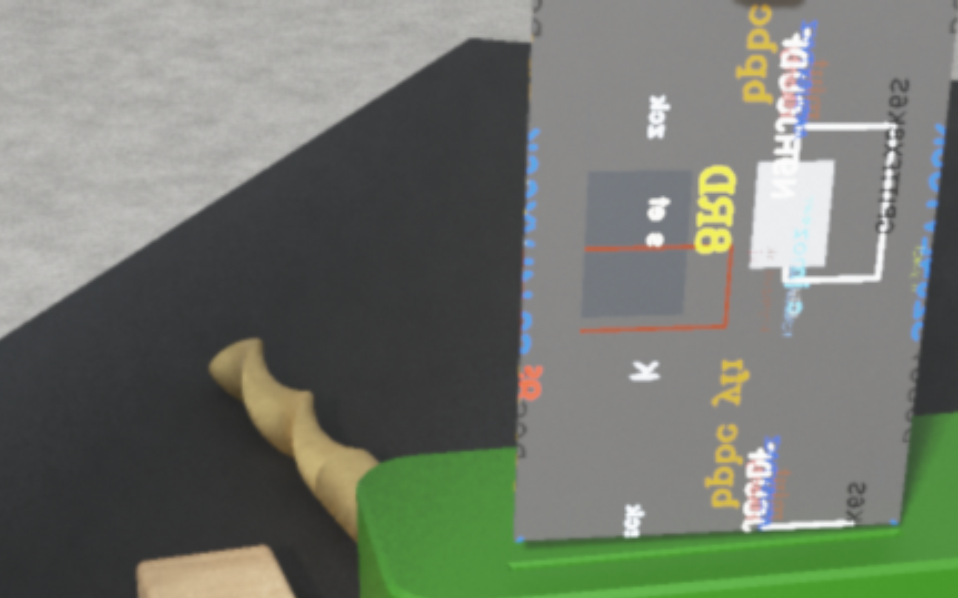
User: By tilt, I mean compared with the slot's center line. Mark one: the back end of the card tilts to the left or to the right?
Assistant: right

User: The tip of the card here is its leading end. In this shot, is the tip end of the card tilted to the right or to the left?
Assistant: It's tilted to the left.

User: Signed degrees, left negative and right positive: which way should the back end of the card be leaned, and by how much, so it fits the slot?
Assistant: -2°
